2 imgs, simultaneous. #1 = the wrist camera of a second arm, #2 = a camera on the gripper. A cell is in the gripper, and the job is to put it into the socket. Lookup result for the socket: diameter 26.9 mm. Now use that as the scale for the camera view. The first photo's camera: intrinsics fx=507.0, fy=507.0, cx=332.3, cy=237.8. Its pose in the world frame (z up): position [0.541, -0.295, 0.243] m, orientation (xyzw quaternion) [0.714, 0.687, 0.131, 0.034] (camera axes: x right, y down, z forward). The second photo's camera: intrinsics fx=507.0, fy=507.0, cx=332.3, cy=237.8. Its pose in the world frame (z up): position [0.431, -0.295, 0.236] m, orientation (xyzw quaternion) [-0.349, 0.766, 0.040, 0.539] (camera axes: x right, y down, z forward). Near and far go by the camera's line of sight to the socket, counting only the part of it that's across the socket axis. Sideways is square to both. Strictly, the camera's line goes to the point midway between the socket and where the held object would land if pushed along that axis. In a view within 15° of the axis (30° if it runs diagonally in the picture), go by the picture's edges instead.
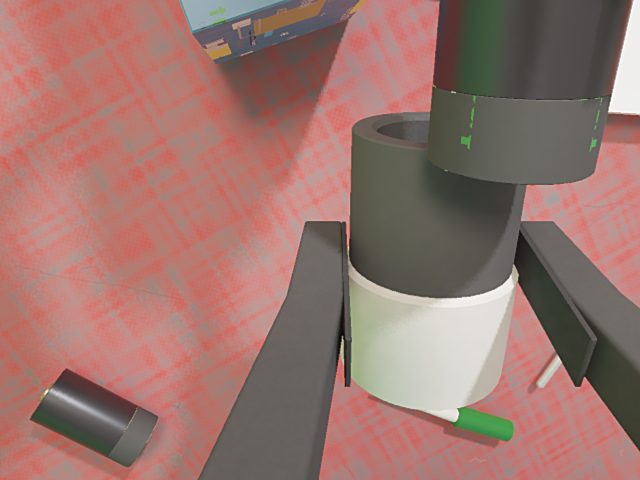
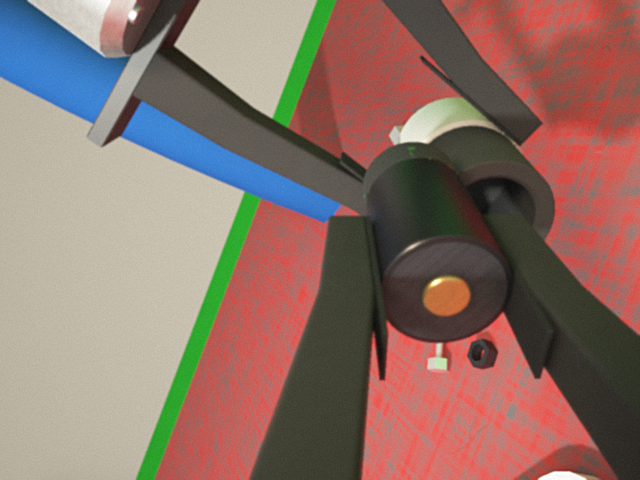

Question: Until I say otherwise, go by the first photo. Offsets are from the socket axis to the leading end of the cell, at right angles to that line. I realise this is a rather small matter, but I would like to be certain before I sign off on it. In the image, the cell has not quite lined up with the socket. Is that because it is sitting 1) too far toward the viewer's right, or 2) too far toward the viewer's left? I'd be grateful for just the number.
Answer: 1

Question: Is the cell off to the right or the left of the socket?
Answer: It's off to the right.

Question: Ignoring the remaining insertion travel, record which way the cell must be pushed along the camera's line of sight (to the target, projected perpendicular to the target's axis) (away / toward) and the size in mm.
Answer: Away, 23.9 mm
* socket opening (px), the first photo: x=440, y=127
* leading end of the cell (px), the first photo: x=506, y=161
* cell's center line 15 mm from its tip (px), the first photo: x=521, y=64
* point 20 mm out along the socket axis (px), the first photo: x=450, y=24
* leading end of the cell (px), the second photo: x=409, y=185
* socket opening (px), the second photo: x=490, y=221
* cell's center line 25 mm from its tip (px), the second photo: x=424, y=230
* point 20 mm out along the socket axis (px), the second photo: x=511, y=258
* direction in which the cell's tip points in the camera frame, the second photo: [-0.01, -0.51, 0.86]
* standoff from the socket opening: 0.1 mm
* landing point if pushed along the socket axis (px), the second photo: x=409, y=185
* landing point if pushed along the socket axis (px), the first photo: x=506, y=162
